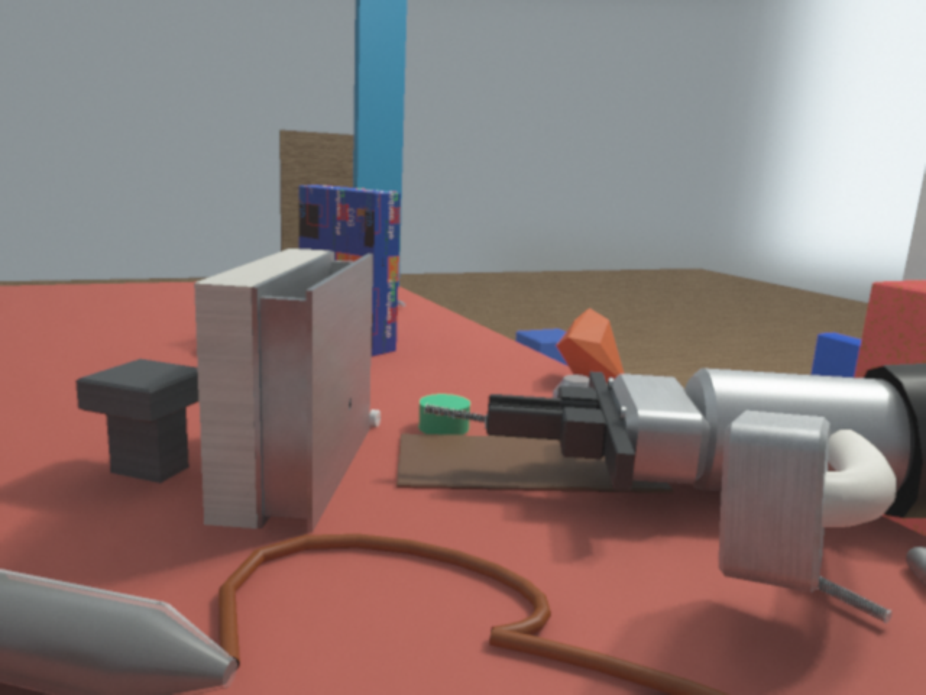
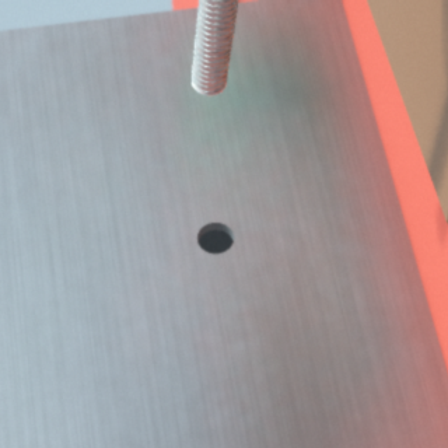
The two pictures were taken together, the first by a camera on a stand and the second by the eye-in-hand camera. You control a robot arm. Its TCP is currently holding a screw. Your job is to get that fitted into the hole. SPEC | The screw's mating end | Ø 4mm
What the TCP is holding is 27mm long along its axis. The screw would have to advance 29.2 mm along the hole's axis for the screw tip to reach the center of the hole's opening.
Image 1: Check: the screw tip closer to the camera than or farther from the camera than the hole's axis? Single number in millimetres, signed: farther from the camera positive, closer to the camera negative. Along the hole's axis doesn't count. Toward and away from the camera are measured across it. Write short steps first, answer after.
Image 1: tip at (425, 408), hole at (350, 404)
Image 2: tip at (208, 82), hole at (215, 238)
Let g be the gap along the axis, d the offset away from image 1's camera, and s the offset downward in image 1
s ≈ -0.3 mm
In image 1 it looks 28.9 mm out along the axis: 0.98 g + 0.2 d = 28.9
In image 2 it looks 17.0 mm out along the axis: 0.54 g + 0.82 d - 0.17 s = 17.0
Solving: g = 29.2 mm, d = 1.4 mm
Answer: 1.4
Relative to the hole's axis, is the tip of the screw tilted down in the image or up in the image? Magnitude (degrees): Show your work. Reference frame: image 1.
Tip at (425, 408)
20 mm back along its center line: (476, 417)
If it were straight, that would be at (477, 411)
The difference has a component of 5.7 px down in the image
At about 2.6 px/mm, that's 5.7 / 2.6 = 2.2 mm
Its rear end leans asin(2.2 / 20) = 6° that way, so its tip points up in the image
Answer: 6° up
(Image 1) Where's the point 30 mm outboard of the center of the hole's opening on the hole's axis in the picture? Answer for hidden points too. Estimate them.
(427, 409)
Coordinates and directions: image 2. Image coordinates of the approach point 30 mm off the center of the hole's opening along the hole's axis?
(209, 87)
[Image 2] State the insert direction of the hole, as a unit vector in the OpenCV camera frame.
[-0.03, 0.42, 0.91]
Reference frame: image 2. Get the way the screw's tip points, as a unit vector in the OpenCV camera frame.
[-0.14, 0.40, 0.90]
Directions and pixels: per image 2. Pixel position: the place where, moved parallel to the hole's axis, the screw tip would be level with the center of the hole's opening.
(214, 229)
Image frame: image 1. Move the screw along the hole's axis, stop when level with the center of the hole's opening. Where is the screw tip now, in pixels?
(350, 403)
